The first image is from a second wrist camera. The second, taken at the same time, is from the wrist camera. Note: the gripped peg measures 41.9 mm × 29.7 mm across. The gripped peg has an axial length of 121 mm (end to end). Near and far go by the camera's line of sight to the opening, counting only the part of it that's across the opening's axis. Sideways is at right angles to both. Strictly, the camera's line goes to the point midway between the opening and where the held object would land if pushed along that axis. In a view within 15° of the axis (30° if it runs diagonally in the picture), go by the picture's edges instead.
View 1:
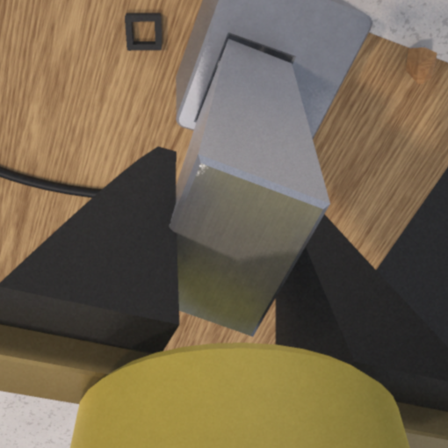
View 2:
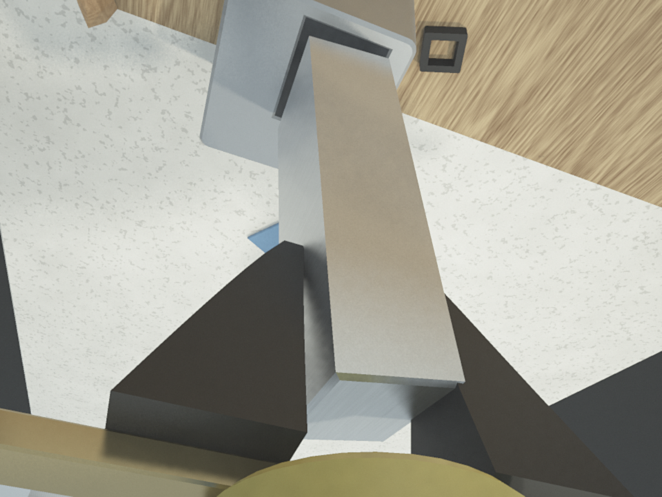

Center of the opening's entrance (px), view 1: (243, 90)
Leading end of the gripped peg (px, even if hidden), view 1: (242, 93)
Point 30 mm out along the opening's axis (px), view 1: (252, 116)
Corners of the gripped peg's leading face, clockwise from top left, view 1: (230, 41), (287, 64), (253, 140), (199, 120)
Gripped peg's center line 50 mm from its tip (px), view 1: (238, 135)
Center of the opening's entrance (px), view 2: (327, 86)
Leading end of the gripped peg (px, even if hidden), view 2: (329, 94)
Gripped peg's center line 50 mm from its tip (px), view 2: (340, 192)
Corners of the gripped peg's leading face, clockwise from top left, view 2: (311, 37), (384, 58), (345, 140), (281, 126)
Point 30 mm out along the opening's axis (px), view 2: (320, 134)
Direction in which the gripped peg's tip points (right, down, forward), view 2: [-0.07, -0.81, 0.59]
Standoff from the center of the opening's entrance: 4.9 mm
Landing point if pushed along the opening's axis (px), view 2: (331, 87)
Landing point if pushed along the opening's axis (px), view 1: (240, 89)
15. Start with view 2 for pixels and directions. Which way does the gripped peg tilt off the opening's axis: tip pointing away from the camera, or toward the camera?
Toward
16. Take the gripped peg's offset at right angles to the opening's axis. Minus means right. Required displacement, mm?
1.3 mm
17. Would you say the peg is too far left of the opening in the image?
No
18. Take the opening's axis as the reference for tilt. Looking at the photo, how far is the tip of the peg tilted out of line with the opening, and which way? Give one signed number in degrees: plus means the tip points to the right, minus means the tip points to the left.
-9.3°
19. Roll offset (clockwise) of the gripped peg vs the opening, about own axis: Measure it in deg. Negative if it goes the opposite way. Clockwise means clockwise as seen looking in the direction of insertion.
0.0
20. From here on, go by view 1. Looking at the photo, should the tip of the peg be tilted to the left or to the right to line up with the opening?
To the left.
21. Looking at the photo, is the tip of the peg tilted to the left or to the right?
To the right.
